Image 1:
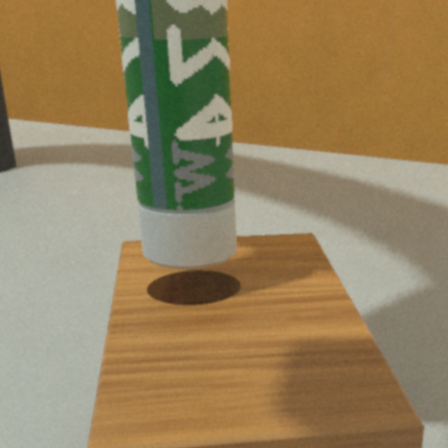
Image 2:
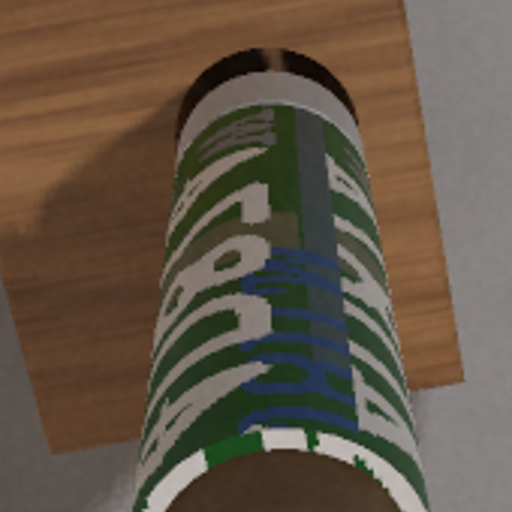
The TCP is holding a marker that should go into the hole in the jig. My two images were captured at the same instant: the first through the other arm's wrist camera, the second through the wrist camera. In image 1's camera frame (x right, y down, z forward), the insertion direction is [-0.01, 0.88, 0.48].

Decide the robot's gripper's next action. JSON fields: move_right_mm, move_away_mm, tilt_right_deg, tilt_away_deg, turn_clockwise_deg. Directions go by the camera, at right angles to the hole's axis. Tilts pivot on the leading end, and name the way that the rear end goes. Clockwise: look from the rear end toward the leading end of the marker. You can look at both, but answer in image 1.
{"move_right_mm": 0.3, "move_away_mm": 0.0, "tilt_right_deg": 0, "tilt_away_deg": 0, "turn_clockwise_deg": 0}
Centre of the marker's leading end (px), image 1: (190, 254)
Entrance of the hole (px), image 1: (194, 286)
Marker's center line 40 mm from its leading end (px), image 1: (174, 32)
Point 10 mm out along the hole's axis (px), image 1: (190, 239)
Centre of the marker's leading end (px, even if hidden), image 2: (270, 158)
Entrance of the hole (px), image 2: (267, 137)
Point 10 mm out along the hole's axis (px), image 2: (268, 169)
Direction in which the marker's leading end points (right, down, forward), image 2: [-0.07, -0.40, 0.91]
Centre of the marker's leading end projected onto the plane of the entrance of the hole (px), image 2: (270, 136)
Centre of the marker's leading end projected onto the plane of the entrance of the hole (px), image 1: (193, 286)

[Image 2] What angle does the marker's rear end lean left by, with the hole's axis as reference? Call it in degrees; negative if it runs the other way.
0
